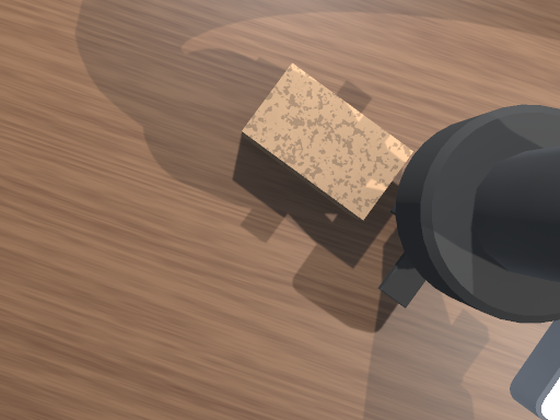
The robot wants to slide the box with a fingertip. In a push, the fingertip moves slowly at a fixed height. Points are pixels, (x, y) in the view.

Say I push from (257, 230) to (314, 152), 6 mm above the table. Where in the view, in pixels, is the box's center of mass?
(324, 143)

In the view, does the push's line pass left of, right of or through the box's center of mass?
Through it

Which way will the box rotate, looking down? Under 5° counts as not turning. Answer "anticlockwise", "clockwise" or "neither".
neither
